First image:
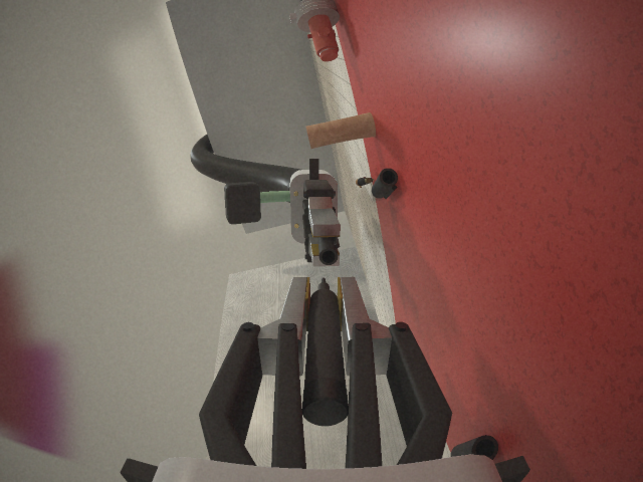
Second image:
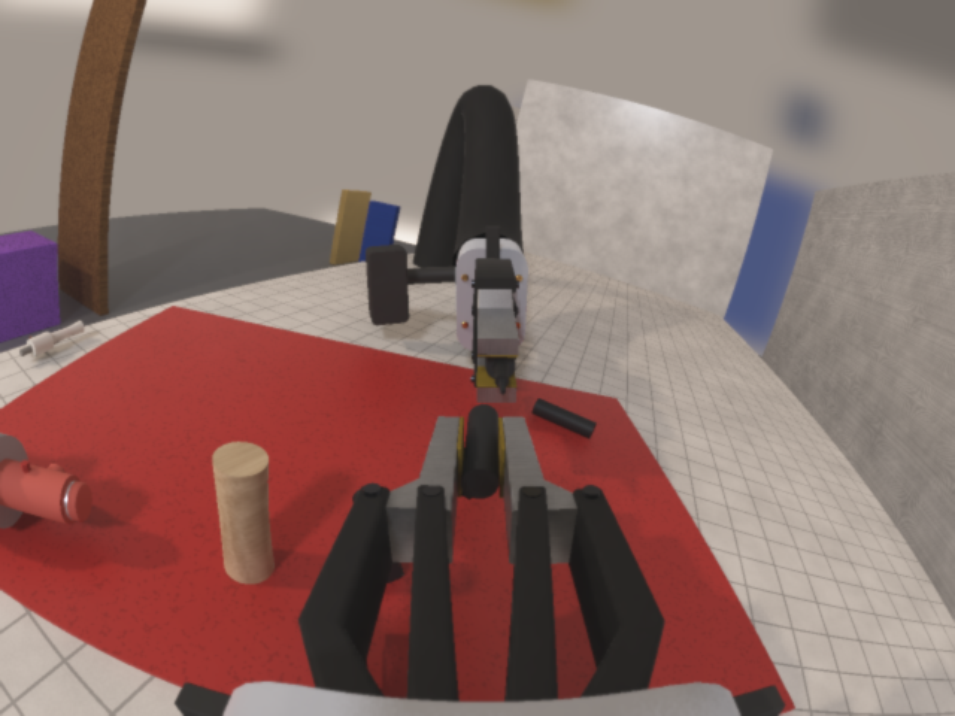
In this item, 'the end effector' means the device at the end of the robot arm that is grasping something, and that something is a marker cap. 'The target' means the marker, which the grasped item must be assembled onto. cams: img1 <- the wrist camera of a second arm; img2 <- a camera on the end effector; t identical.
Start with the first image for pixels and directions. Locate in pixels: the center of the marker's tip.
(323, 279)
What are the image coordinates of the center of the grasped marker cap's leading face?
(328, 256)
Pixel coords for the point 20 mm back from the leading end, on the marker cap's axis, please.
(327, 245)
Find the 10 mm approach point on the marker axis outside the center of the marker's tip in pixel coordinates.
(323, 272)
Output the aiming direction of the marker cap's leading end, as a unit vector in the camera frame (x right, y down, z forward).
[0.02, 0.35, -0.94]
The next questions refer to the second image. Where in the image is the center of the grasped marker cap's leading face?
(483, 417)
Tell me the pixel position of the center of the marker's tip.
(503, 392)
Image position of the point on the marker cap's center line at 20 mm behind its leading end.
(481, 444)
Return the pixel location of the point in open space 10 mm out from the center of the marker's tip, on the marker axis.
(504, 403)
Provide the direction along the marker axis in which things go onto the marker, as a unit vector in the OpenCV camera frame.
[0.01, -0.39, 0.92]
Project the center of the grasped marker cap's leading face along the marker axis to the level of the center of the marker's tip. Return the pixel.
(483, 398)
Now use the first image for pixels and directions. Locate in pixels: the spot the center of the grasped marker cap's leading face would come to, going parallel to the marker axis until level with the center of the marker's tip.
(329, 266)
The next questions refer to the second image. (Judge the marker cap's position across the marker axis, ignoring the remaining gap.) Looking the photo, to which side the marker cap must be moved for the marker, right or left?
Right
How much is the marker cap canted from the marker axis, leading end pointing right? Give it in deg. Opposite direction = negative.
2
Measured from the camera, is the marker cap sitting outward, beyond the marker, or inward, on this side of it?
Outward
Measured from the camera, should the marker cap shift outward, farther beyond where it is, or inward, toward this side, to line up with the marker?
Inward
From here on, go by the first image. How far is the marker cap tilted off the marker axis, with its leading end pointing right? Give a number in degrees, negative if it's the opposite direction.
1
